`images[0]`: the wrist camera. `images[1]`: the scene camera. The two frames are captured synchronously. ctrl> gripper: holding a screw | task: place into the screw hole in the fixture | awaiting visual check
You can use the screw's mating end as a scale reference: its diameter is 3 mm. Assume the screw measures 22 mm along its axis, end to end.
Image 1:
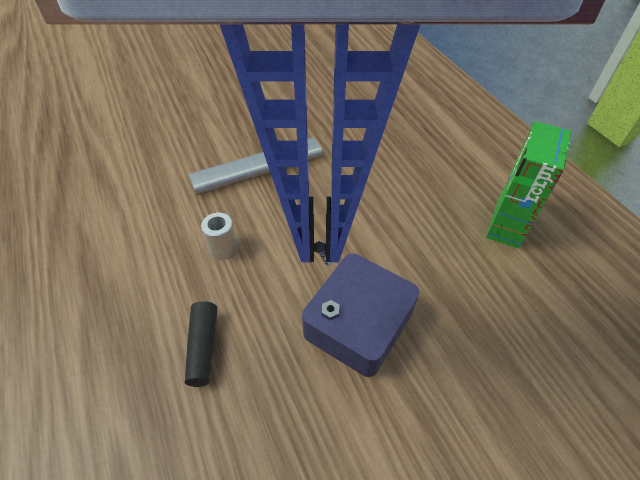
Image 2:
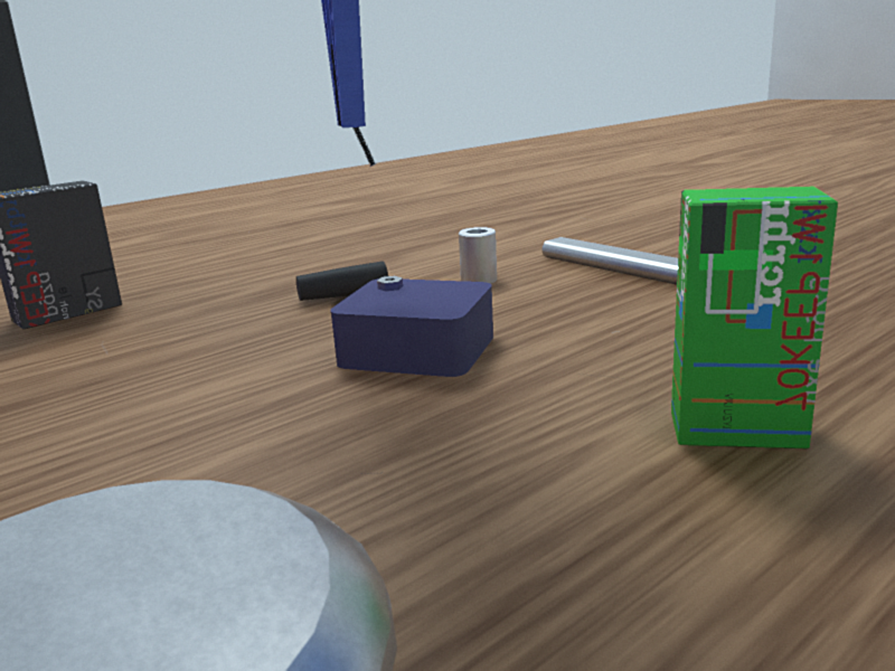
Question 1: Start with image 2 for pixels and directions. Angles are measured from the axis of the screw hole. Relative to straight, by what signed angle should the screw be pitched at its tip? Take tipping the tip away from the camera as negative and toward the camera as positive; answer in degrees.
-7°
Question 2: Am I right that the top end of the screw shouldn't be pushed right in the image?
No
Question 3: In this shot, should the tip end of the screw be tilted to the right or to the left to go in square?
It should be tilted to the left.
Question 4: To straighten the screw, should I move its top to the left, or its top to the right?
Top to the right
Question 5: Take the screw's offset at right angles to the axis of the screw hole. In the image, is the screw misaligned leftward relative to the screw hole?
Yes
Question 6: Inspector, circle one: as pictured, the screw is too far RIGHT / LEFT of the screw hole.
Left
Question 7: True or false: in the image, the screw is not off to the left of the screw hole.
False
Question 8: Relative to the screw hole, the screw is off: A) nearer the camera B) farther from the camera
B
